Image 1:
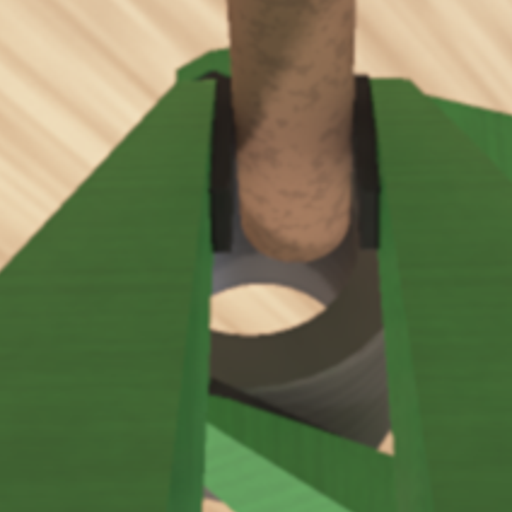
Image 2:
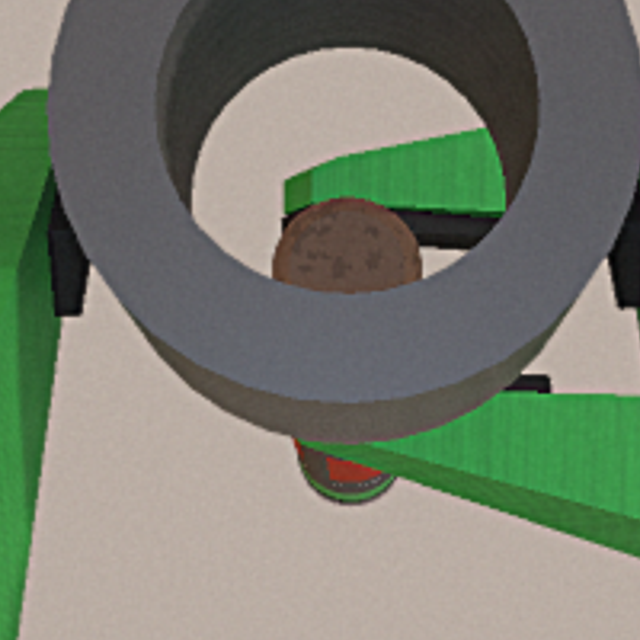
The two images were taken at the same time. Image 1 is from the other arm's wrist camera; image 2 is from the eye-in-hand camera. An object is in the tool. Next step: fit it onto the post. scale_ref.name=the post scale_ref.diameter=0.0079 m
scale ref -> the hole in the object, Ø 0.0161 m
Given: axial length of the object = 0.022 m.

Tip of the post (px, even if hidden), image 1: [295, 222]
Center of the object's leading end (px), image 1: [251, 237]
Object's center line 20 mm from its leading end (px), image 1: [259, 358]
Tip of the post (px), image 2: [347, 268]
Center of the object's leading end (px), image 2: [349, 199]
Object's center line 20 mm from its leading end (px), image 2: [347, 112]
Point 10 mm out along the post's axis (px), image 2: [346, 235]
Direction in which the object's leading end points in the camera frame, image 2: [-0.03, 0.19, 0.98]
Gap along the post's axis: 2 mm
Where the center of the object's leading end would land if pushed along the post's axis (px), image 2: [349, 206]
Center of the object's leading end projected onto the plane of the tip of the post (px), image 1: [251, 224]

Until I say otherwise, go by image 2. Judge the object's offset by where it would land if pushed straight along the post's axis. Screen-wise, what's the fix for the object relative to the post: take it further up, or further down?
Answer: Take it further down on the screen.

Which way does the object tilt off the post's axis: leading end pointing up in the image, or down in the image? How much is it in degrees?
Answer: 0°

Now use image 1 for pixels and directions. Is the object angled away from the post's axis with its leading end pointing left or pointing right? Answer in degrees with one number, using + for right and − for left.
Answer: 0
